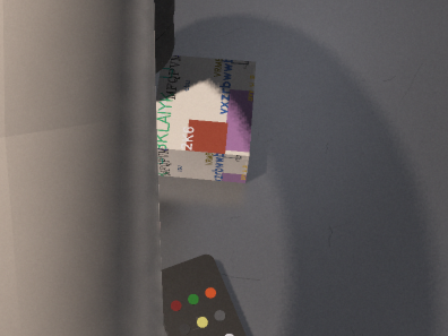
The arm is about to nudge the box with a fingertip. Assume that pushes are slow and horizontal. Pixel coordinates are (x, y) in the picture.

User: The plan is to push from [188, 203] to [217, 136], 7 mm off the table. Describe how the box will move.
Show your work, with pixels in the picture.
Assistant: In the picture, it goes mostly up.
The center of mass is at [203, 118]. Projected to the push's height, it's at [203, 128].
The push's line passes right of the center of mass.
Pushing up, right of the center of mass, turns it counterclockwise.
Answer: It slides, and turns counterclockwise by about 10° (seen from above).
